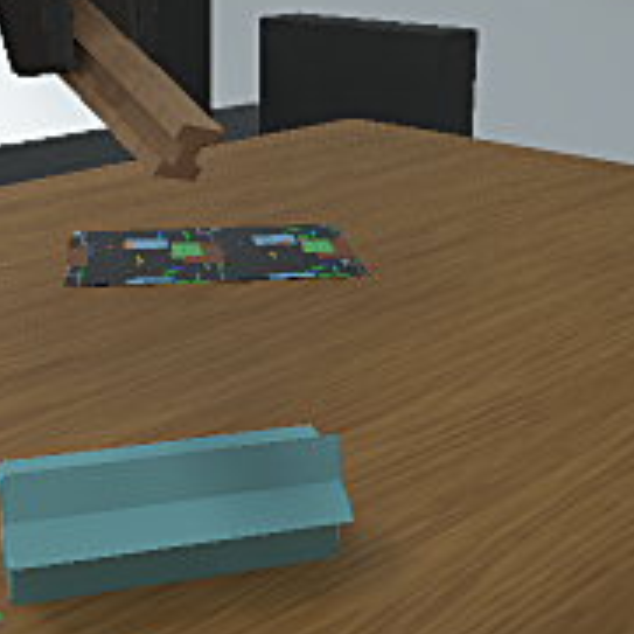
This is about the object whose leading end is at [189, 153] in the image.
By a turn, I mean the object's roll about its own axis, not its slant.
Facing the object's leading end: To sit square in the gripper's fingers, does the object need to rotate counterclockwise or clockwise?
counterclockwise

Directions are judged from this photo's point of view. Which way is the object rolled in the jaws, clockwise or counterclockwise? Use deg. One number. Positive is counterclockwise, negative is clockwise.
-17
